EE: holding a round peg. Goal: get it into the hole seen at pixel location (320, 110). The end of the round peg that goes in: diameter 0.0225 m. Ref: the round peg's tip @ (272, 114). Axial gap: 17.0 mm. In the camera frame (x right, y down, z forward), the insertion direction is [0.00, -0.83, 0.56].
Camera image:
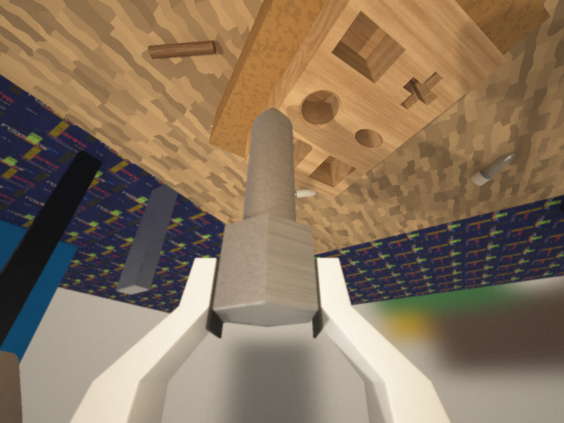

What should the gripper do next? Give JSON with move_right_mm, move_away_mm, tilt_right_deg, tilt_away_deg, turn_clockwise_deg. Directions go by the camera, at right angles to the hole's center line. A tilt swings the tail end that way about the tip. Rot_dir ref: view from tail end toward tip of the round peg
{"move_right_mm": 29.4, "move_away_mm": 12.6, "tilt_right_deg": 0, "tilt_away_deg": 0, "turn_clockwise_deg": 0}

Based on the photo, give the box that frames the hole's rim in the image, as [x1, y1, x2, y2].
[301, 93, 339, 126]

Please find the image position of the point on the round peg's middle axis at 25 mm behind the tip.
(272, 142)

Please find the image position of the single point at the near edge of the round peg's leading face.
(271, 107)

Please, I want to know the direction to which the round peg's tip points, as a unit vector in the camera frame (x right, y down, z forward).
[0.00, -0.83, 0.56]

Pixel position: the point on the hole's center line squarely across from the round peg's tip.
(322, 127)

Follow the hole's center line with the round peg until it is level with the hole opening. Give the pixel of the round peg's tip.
(273, 97)
